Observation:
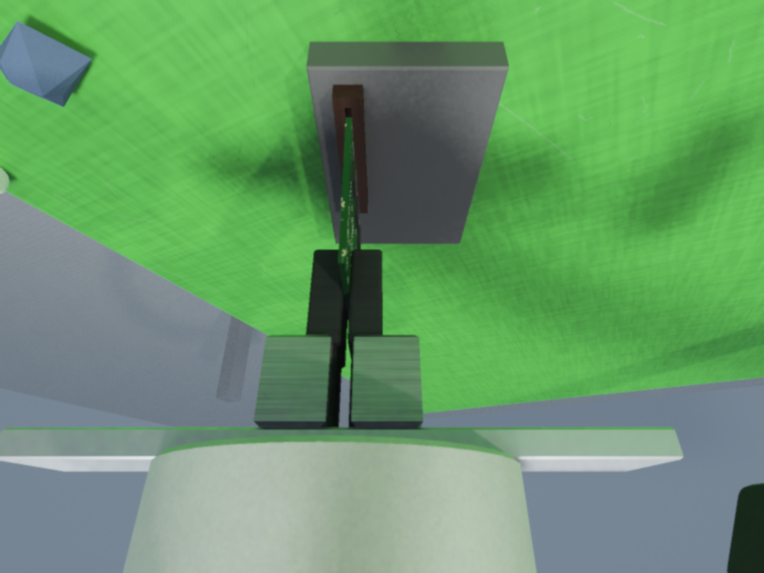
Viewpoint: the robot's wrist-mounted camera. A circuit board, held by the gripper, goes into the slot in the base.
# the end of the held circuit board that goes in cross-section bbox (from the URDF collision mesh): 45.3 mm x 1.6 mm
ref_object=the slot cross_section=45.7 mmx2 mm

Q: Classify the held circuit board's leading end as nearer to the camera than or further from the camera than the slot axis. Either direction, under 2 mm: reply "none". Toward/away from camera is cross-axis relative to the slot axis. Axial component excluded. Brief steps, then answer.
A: Leading end at (353, 177), slot at (352, 164)
Gap along the axis ≈ 13.1 mm
Pushed straight in, it lands at (355, 147)
Its miss has a component of 17.2 px nearer to the camera
Scale that way ≈ 2.24 px/mm
Offset = 17.2 / 2.24 = 7.7 mm
Final answer: Nearer
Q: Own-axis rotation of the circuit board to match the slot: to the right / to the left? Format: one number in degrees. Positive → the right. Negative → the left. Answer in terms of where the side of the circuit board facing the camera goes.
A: 0
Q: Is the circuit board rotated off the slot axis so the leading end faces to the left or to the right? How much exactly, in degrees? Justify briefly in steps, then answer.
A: Leading end at (353, 177)
30 mm back along its center line: (350, 257)
If it were straight, that would be at (350, 256)
The difference has a component of 0.5 px to the right
At about 3.58 px/mm, that's 0.5 / 3.58 = 0.1 mm
Its rear end leans asin(0.1 / 30) = 0° that way
Final answer: 0°
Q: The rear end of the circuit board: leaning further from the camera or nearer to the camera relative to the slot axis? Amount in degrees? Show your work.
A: If it were straight, the circuit board would be seen about 46° from end-on
It's seen about 46° from end-on
Its rear end leans 46 - 46 = 0°
Final answer: 0°
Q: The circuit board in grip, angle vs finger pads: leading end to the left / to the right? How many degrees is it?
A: 0°
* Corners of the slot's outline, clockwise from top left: (344, 107), (351, 107), (358, 207), (353, 207)
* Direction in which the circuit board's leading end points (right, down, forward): [0.00, -0.87, 0.49]
